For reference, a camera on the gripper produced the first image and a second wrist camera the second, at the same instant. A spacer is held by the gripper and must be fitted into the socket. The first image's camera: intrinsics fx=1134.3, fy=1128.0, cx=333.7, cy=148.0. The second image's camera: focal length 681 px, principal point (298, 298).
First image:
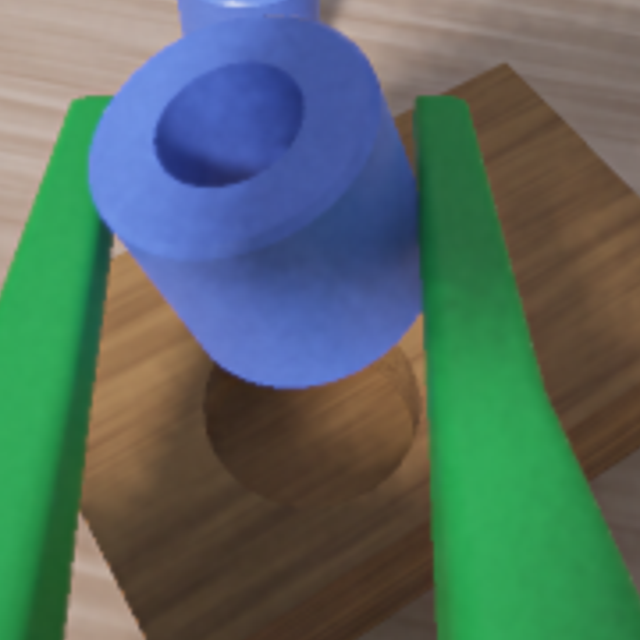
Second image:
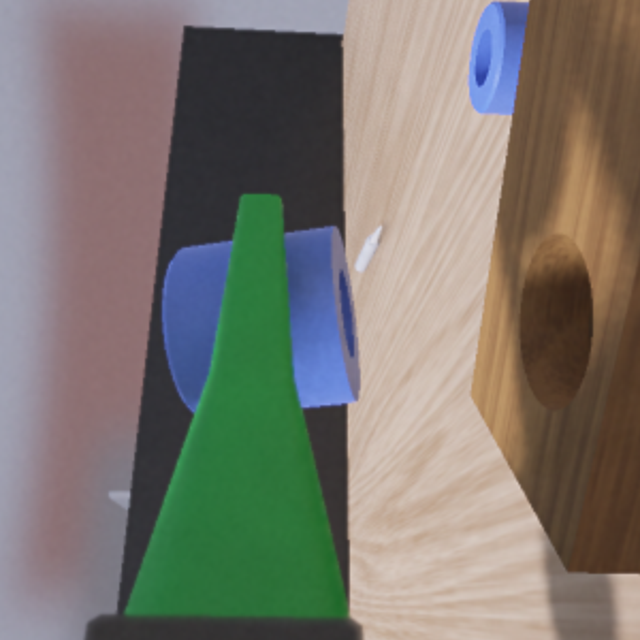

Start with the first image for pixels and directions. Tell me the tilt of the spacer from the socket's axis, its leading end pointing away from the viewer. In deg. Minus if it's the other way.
-1
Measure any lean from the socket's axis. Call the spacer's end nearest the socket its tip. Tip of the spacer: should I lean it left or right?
Left.
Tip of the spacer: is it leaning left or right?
Right.
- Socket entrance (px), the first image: (312, 401)
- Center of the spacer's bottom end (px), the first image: (308, 267)
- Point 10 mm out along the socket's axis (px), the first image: (310, 365)
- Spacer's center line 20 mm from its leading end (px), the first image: (246, 155)
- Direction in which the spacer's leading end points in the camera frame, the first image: [0.26, 0.59, 0.76]
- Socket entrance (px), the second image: (551, 321)
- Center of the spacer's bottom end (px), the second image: (347, 313)
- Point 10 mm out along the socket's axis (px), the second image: (488, 319)
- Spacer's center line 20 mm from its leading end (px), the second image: (222, 328)
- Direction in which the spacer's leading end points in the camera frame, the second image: [0.98, -0.12, -0.17]
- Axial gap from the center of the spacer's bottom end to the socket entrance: 32.2 mm
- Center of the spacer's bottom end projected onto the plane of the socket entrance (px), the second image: (552, 320)
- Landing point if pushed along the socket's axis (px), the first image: (313, 401)
